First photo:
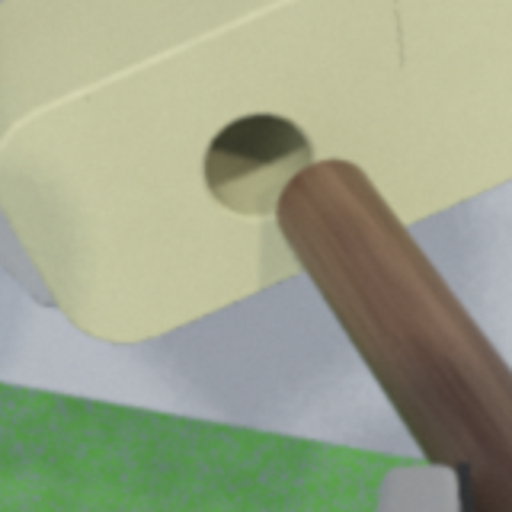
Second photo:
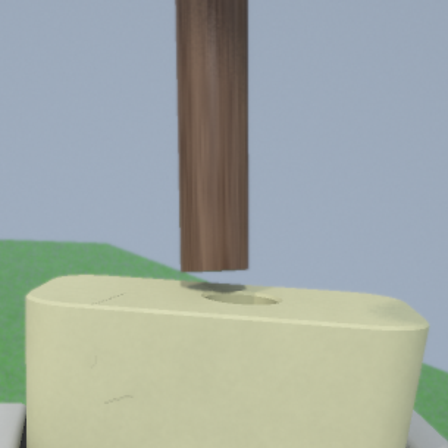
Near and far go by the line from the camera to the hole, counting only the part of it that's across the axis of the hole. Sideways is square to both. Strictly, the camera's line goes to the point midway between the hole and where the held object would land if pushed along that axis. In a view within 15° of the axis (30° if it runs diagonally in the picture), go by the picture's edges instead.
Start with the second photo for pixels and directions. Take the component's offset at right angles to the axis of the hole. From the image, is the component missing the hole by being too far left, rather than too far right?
Yes
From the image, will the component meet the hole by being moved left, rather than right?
No
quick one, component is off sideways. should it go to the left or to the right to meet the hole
to the right
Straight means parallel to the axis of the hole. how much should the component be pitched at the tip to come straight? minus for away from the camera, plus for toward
-8.5°
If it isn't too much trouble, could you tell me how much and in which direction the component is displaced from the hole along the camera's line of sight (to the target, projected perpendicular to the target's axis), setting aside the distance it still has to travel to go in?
3.8 mm away from the camera
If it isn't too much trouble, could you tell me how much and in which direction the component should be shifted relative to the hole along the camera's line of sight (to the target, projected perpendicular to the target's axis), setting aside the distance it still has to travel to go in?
3.8 mm toward the camera
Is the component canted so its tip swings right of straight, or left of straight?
Right
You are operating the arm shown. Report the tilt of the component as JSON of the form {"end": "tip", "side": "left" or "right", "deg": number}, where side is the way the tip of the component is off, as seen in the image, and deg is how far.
{"end": "tip", "side": "right", "deg": 5.9}
